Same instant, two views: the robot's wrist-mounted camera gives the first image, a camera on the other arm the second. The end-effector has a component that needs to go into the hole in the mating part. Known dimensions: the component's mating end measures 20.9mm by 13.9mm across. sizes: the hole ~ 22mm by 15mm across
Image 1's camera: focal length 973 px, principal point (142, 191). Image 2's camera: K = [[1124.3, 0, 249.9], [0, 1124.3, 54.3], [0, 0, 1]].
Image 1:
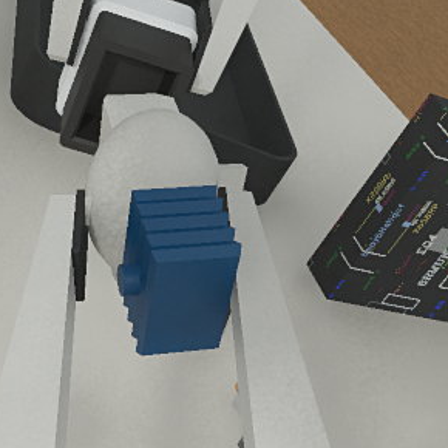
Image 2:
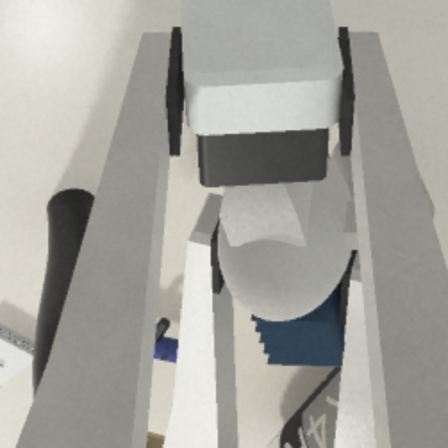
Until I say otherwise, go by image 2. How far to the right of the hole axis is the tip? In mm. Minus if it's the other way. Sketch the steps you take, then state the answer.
Tip at (260, 148), hole at (257, 123)
Gap along the axis ≈ 6.1 mm
Pushed straight in, it lands at (260, 123)
Its miss has a component of 3.6 px right
Scale that way ≈ 5.85 px/mm
Offset = 3.6 / 5.85 = 0.6 mm
=> +0.6
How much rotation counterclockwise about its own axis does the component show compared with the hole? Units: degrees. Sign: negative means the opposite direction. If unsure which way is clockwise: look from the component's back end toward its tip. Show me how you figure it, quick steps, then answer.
Across its tip, its midline runs from (233, 148) to (288, 147)
Matched to the hole, that would run from (232, 154) to (288, 142)
So it's rolled about 14° counterclockwise
=> +14
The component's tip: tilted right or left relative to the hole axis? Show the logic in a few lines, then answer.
Tip at (260, 148)
50 mm back along its center line: (313, 315)
If it were straight, that would be at (260, 318)
The difference has a component of 52.5 px right
At about 4.92 px/mm, that's 52.5 / 4.92 = 10.7 mm
Its back end leans asin(10.7 / 50) = 12° that way, so its tip points left
=> Left
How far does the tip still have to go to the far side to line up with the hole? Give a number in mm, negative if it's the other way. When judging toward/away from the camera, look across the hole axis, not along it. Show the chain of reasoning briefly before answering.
Image 2: tip at (260, 148), hole at (257, 123)
Image 1: tip at (127, 124), hole at (124, 107)
Let g be the gap along the axis, d the offset away from image 2's camera, and s the offset to the right in image 2
s ≈ 0.6 mm
In image 2 it looks 4.3 mm out along the axis: 0.71 g - 0.71 d = 4.3
In image 1 it looks 3.5 mm out along the axis: 0.55 g + 0.81 d + 0.2 s = 3.5
Solving: g = 6.1 mm, d = 0.0 mm
=> 0.0
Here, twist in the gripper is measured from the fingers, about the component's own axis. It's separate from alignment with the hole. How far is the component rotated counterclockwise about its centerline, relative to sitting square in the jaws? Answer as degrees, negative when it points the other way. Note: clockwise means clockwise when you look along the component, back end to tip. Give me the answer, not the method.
-7
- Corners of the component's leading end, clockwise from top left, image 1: (106, 95), (155, 93), (147, 152), (100, 155)
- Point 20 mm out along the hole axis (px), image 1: (124, 164)
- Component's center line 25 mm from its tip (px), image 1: (154, 205)
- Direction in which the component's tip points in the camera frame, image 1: [-0.21, -0.64, 0.73]
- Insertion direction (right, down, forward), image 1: [-0.01, -0.62, 0.79]
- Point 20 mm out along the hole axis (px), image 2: (257, 201)
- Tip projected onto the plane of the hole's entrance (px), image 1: (127, 108)
